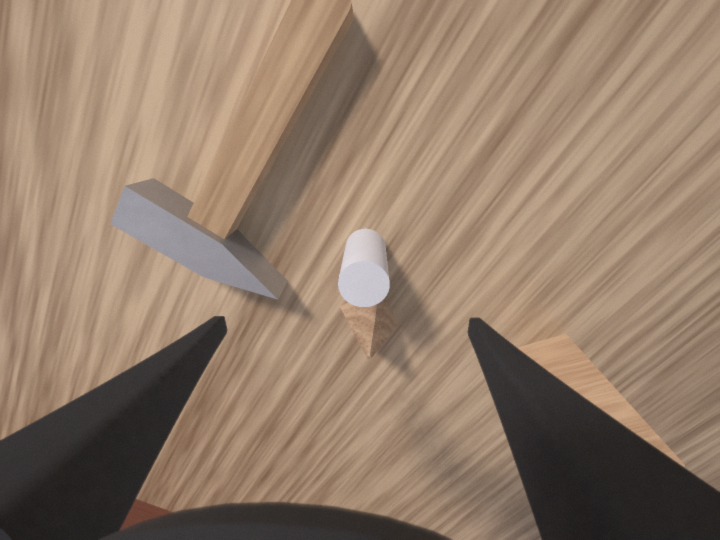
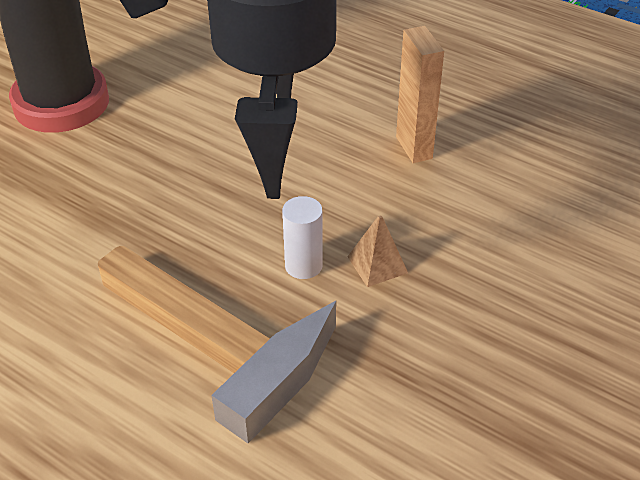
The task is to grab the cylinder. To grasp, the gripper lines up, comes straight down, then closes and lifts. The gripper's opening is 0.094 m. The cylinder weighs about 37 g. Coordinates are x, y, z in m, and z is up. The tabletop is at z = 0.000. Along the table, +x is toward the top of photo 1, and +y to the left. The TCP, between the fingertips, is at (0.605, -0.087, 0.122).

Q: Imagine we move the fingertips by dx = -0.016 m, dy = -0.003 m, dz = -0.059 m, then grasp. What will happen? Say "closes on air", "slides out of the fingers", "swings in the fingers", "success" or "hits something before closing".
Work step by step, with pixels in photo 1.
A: Open fingertips: (277, 289) and (443, 289)
Their height above the table: 0.063 m
Way in: clear.
Between the pads: nothing. They close 0.003 m short of it.
Answer: closes on air

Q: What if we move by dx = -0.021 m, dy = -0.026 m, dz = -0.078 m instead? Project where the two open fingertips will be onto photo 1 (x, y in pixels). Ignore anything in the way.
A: (321, 283) and (472, 283)

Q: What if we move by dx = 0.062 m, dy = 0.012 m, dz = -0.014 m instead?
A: (178, 154) and (446, 151)
